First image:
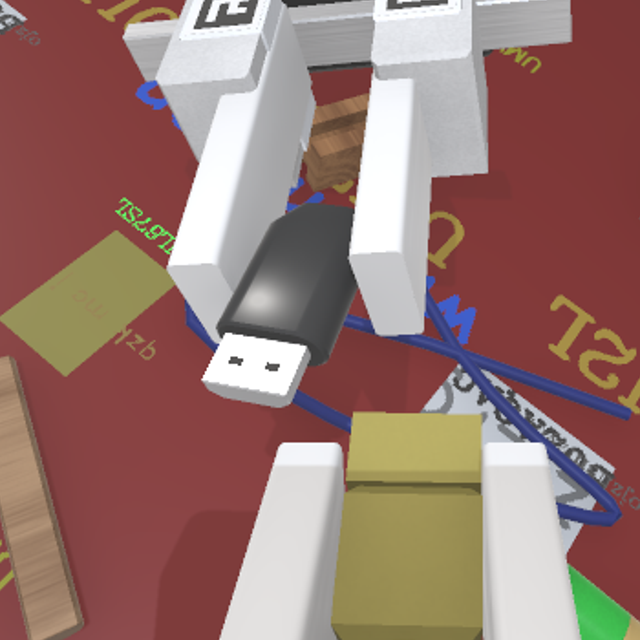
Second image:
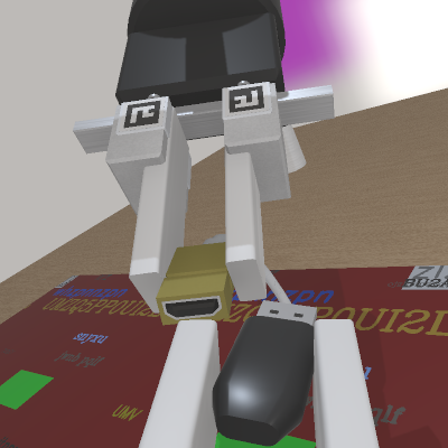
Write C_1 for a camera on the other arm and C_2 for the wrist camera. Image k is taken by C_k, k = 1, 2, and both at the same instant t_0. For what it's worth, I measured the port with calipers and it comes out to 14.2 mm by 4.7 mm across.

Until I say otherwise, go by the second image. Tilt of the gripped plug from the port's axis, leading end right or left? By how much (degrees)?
13° right

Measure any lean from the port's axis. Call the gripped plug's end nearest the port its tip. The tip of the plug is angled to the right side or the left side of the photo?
It is angled to the right side.

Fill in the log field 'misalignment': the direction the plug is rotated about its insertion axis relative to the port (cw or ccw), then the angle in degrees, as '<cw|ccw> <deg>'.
cw 7

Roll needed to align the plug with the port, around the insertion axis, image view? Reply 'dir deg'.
ccw 7

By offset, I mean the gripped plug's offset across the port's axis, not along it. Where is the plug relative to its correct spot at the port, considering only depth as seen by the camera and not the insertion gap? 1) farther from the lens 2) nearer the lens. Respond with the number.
2

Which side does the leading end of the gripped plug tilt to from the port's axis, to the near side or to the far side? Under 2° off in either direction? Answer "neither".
Near side
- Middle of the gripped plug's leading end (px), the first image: (247, 396)
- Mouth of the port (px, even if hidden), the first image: (418, 427)
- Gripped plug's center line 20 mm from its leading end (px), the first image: (296, 291)
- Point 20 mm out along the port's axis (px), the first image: (424, 312)
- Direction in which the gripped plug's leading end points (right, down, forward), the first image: [-0.26, 0.74, -0.63]
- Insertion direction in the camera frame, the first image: [-0.02, 0.76, -0.65]
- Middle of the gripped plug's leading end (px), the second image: (290, 310)
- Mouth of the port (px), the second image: (192, 308)
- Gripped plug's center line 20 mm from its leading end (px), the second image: (270, 366)
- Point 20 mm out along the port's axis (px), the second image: (177, 360)
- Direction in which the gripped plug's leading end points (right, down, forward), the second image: [0.23, -0.38, 0.90]
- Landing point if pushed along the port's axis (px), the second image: (289, 299)
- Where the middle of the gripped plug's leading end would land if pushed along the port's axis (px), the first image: (240, 425)

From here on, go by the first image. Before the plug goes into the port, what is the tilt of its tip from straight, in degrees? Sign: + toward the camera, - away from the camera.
-2°

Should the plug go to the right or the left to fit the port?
It should go to the right.
